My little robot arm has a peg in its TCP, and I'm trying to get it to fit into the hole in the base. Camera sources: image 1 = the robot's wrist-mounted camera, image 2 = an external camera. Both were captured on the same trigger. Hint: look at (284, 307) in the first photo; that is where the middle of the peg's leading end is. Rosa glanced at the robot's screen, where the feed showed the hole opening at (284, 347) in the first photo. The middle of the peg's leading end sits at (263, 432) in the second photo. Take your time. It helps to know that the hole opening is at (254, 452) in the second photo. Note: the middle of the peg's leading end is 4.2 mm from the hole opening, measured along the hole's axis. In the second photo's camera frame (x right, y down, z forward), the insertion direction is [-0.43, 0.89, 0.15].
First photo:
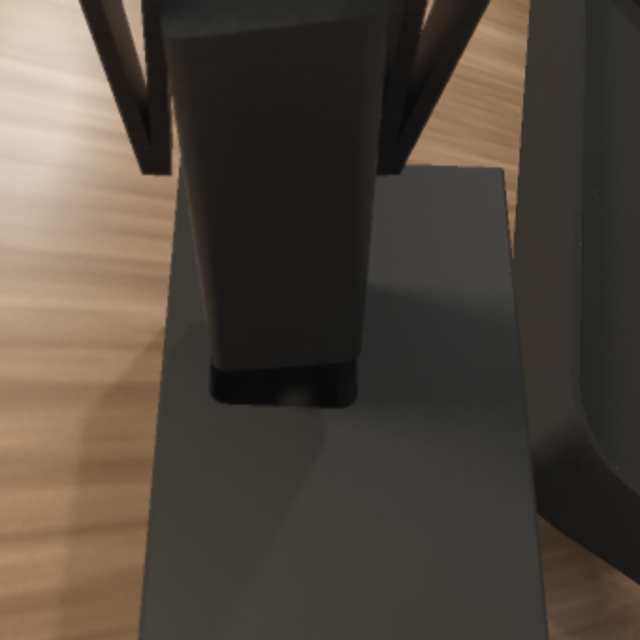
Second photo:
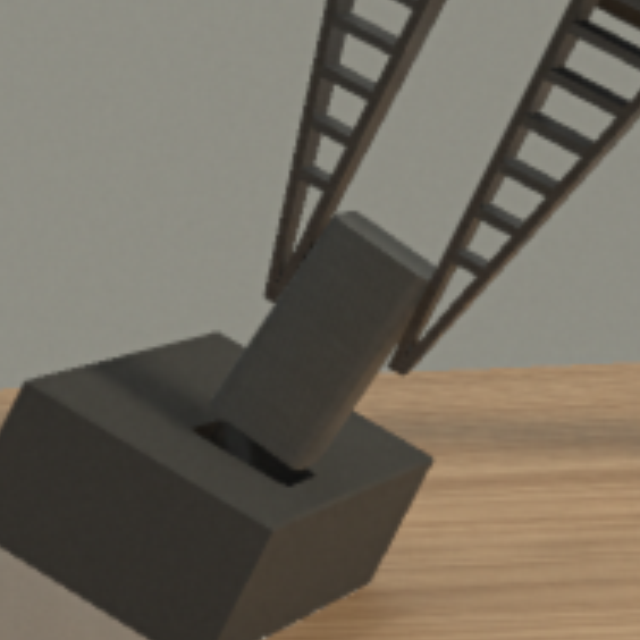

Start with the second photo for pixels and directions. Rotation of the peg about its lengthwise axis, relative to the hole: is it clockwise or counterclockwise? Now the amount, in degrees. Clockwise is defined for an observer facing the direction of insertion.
3° counterclockwise
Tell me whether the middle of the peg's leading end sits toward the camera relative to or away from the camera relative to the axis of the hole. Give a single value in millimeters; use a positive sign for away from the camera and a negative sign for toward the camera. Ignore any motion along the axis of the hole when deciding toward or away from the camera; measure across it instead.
-2.2
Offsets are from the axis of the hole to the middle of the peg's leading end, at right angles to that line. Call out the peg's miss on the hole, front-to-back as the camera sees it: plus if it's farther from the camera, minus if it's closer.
-2.2 mm
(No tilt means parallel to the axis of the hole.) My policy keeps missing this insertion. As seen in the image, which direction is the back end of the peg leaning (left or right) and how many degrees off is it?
Right, 7 degrees
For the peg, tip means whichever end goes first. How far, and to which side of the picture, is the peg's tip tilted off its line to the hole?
7° to the left
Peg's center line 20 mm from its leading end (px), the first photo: (278, 147)
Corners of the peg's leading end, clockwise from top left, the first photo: (211, 256), (354, 243), (362, 360), (211, 373)
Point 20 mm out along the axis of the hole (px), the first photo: (300, 197)
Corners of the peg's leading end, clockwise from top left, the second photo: (205, 404), (232, 394), (321, 459), (297, 471)
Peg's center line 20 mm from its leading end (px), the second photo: (333, 329)
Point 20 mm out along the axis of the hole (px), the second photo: (310, 342)
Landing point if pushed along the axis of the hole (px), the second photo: (252, 455)
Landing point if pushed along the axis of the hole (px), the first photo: (281, 334)
